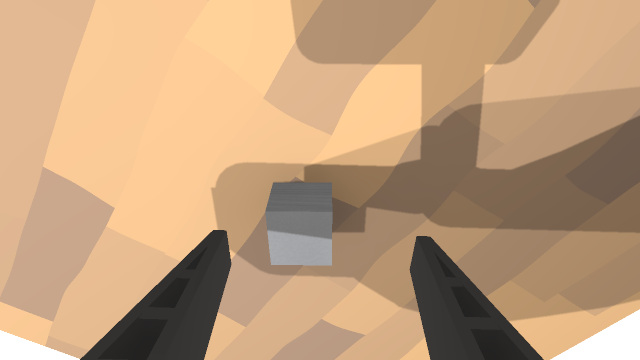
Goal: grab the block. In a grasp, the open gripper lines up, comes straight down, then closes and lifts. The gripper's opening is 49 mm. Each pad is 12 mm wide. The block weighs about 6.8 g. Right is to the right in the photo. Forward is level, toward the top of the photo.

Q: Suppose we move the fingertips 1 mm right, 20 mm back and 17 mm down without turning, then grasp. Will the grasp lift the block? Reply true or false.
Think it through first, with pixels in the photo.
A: Open fingertips: (251, 258) and (396, 262)
Their height above the table: 14 mm
Way in: clear.
The fingers overlap it by 3 mm from their tips.
Width at the pads: 20 mm
Once gripped, the pads press on it head-on.
Weight: about 6.8 g
Center of mass: (301, 223), 9 mm horizontally from the middle of where it's gripped
The pads can hold that.
Answer: true

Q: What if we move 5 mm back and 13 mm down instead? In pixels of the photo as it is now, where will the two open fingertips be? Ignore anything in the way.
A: (241, 232) and (401, 236)
